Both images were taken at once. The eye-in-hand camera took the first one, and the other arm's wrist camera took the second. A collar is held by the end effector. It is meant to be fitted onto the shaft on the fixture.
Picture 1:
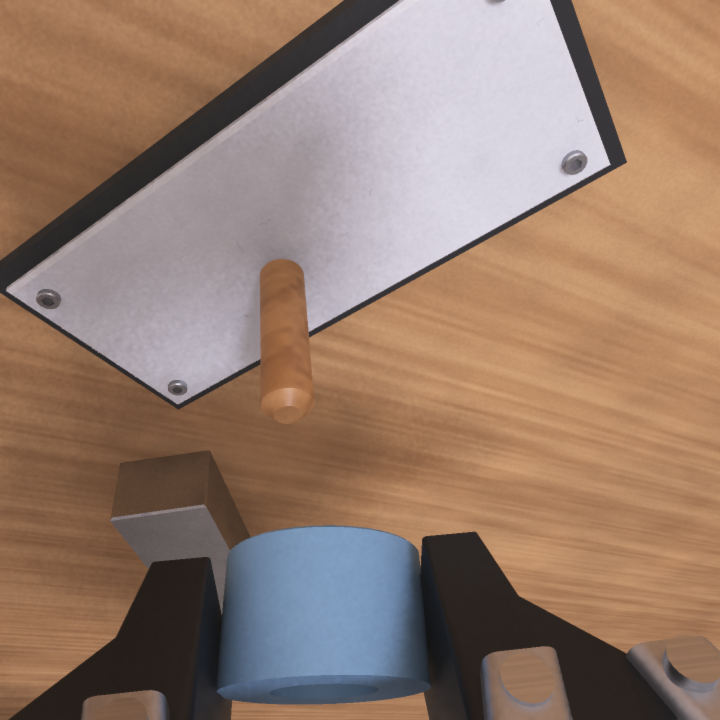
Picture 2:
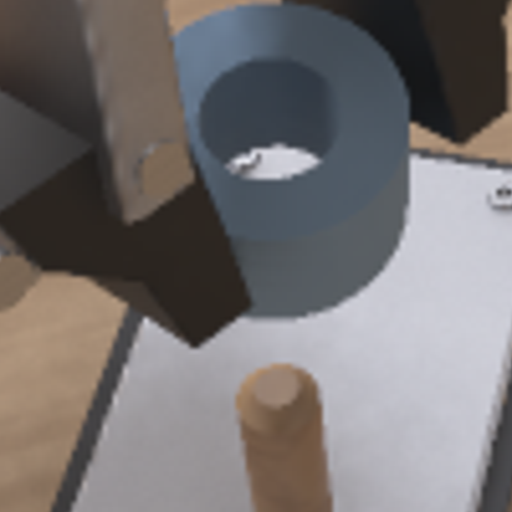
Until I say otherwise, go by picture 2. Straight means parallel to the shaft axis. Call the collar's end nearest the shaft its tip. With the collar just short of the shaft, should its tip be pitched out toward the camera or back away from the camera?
Out toward the camera
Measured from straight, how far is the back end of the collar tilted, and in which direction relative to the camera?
9°, toward the camera
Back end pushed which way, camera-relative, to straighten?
Away from the camera.
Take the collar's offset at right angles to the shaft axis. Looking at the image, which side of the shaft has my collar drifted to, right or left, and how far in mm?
Right, 2.1 mm
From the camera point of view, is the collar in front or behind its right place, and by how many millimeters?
Behind, 3.4 mm
